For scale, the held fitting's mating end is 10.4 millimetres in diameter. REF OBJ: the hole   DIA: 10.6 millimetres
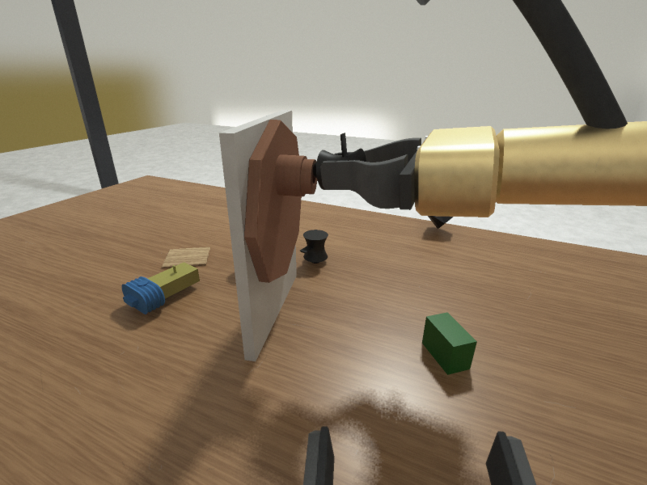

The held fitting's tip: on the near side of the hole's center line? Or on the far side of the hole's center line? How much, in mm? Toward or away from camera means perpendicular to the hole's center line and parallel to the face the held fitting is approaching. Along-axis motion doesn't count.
Unclear from this view: somewhere between 7.0 mm to the near side and 8.0 mm to the far side. I'd look again from closer, or from another side.
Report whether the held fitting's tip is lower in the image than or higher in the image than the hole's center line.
higher
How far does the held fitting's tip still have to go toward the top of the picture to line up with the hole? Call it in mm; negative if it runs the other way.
-4.6
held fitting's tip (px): x=315, y=170
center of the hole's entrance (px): x=314, y=177
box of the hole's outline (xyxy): [312, 169, 315, 184]
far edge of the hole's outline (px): x=315, y=177
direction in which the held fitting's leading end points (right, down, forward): [-0.93, -0.06, 0.38]
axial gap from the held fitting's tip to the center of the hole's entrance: 1.2 mm
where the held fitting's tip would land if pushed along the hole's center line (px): x=314, y=170
